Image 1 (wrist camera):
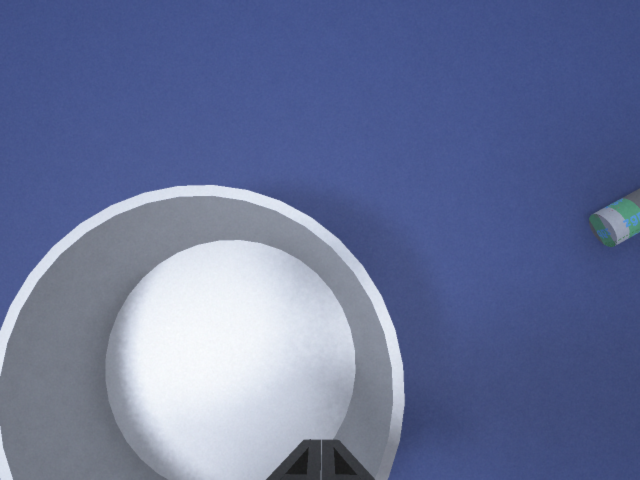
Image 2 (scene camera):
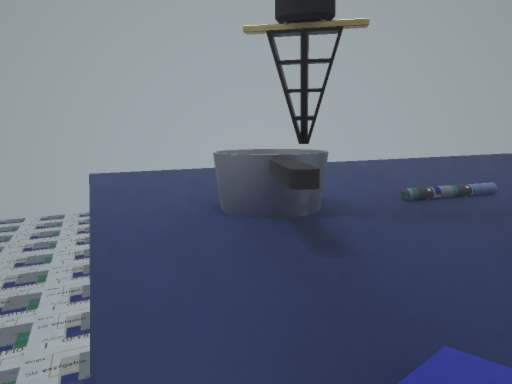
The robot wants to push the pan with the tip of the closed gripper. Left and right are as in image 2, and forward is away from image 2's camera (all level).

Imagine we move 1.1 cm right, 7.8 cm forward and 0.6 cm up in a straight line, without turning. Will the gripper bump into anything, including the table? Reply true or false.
false
